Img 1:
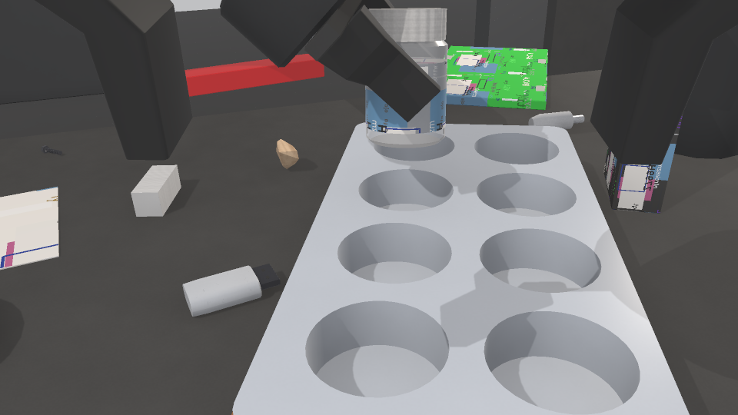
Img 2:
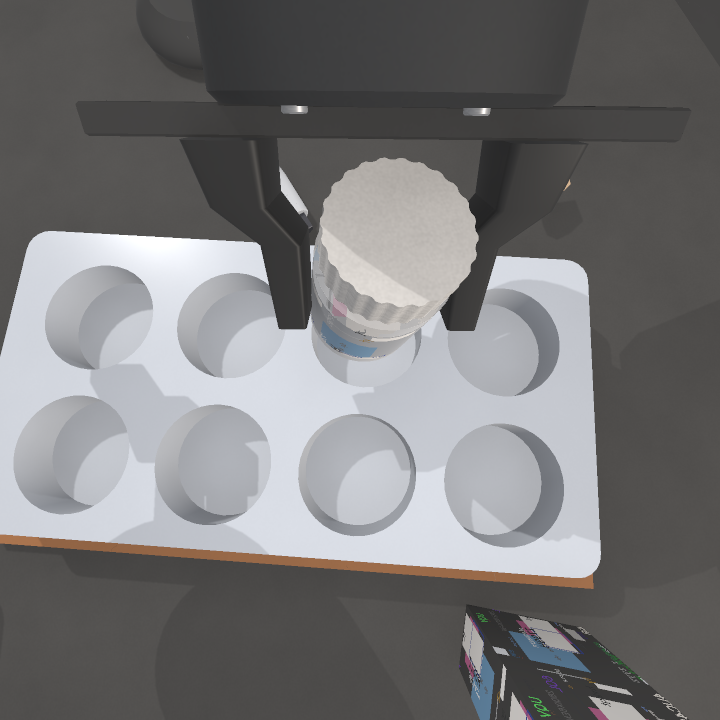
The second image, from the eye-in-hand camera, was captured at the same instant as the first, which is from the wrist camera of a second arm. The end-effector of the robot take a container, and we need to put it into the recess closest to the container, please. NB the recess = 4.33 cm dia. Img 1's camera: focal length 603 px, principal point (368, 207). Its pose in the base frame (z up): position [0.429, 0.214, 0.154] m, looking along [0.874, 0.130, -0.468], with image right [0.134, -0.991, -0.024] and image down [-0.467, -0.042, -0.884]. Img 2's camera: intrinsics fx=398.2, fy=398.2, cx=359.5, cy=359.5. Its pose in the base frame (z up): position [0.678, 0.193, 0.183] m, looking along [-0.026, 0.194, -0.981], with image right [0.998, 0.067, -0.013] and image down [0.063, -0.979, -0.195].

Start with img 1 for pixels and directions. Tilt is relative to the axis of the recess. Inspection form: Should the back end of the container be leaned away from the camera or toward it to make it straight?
The back end should be leaned 9° toward the camera.
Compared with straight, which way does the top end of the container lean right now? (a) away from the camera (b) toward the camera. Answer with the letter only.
a
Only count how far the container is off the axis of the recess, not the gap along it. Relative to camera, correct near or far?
Far
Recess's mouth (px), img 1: (405, 188)
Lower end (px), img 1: (405, 140)
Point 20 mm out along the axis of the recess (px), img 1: (405, 148)
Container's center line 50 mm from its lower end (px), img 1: (406, 19)
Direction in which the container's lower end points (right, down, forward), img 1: [0.01, 0.95, 0.33]
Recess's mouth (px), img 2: (366, 332)
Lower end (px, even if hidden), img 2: (361, 312)
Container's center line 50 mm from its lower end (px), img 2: (396, 239)
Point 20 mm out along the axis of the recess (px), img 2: (366, 317)
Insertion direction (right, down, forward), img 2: [0.01, 0.19, 0.98]
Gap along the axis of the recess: 24.4 mm
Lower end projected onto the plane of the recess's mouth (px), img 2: (362, 331)
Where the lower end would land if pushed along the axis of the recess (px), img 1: (405, 190)
